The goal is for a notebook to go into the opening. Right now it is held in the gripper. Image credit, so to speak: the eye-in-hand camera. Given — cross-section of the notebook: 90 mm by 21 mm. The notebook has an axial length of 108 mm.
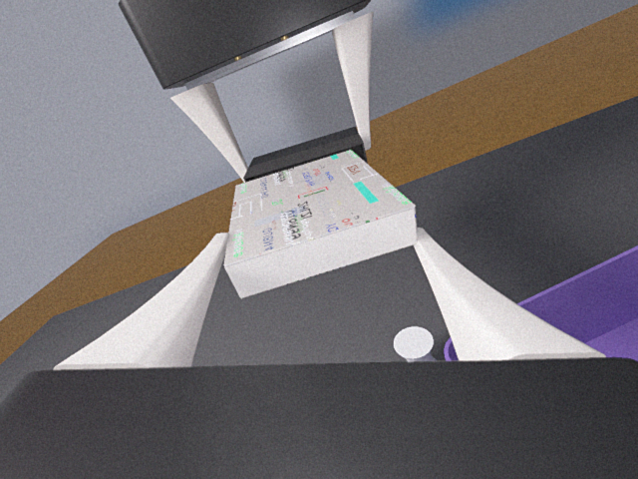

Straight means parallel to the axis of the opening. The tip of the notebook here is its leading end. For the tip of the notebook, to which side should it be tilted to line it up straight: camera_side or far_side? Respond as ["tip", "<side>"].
["tip", "camera_side"]
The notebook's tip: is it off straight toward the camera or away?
Away, by 4°.
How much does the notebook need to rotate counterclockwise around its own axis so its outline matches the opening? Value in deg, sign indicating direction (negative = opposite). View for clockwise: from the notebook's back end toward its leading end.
2
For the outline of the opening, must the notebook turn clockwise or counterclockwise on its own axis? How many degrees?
counterclockwise, 2°
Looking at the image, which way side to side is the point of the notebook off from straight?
Left
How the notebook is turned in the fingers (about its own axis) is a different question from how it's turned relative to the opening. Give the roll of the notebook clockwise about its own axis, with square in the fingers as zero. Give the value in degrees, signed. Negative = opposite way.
-13
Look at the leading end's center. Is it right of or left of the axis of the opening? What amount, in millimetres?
left, 7.0 mm
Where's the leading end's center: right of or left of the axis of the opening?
left
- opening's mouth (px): (306, 176)
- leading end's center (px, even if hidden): (297, 180)
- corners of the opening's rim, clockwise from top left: (245, 178), (362, 143), (368, 175), (257, 206)
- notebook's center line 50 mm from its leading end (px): (306, 205)
